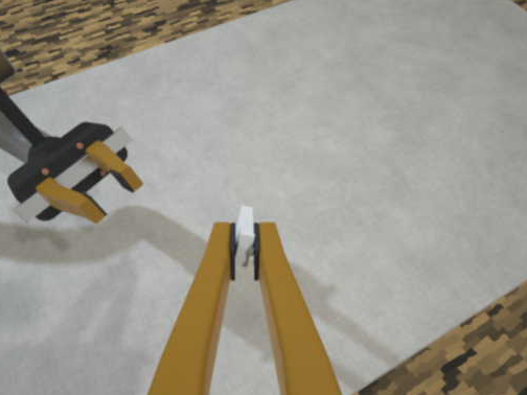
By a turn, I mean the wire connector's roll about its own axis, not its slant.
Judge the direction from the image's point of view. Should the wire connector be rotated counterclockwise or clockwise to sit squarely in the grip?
counterclockwise
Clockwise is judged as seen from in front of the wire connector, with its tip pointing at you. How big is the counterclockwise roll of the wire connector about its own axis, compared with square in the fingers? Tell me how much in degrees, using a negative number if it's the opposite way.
+12
